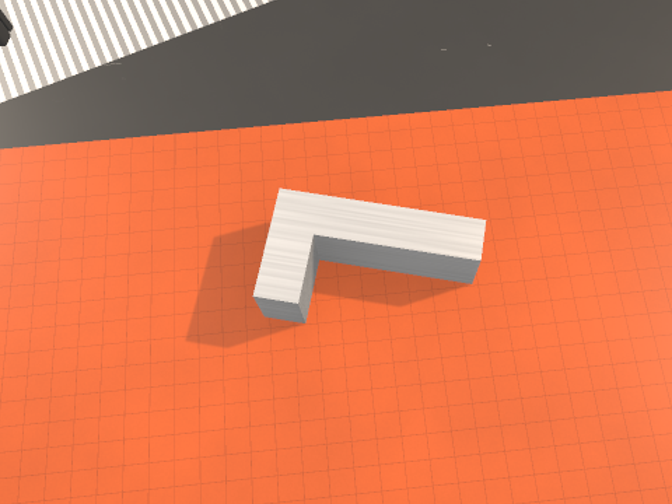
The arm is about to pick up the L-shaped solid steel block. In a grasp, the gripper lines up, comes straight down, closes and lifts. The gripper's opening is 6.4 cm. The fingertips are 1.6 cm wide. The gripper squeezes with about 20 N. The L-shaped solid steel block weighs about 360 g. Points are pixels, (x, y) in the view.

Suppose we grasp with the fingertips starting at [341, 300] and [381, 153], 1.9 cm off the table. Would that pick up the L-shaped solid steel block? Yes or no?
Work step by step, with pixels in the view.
Way in: clear.
The fingers overlap it by 0.7 cm from their tips.
Width at the pads: 1.6 cm
Once gripped, the pads press on it head-on.
Weight: about 360 g
Center of mass: [355, 247], 0.5 cm horizontally from the middle of where it's gripped
The pads can hold that.
Answer: Yes
